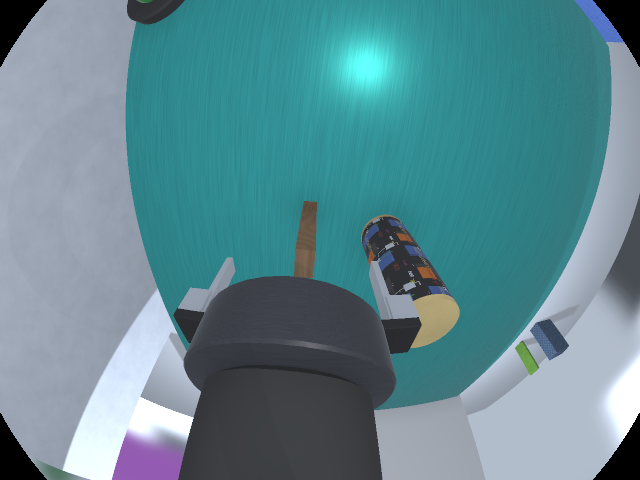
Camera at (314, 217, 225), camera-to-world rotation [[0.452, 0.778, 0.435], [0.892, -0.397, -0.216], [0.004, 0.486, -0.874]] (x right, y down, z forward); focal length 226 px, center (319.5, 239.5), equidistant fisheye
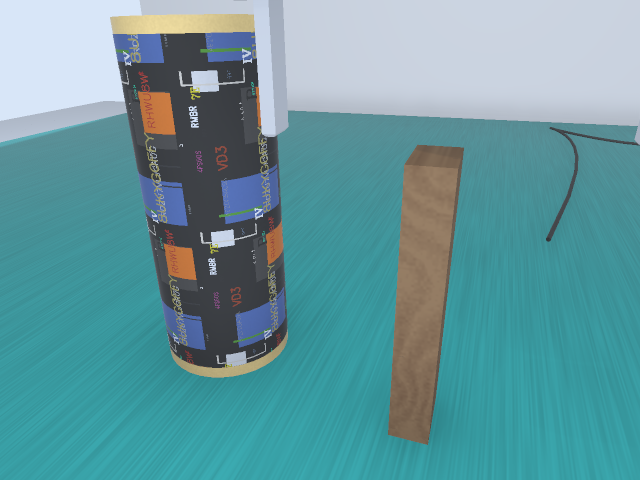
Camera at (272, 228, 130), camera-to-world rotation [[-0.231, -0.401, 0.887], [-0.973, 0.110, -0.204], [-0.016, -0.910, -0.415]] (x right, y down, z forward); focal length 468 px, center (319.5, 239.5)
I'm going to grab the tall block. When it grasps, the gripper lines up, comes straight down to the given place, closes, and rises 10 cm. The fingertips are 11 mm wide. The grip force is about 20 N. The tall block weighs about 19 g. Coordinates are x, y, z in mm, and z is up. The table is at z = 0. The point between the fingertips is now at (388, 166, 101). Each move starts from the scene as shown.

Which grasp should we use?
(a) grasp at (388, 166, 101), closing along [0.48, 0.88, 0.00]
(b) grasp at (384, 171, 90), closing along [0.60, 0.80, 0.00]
(b)

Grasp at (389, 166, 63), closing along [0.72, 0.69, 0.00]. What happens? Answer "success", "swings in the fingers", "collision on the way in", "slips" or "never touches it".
success

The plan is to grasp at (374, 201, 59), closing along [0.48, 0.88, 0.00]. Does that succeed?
No

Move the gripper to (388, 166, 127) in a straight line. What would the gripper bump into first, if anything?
Nothing
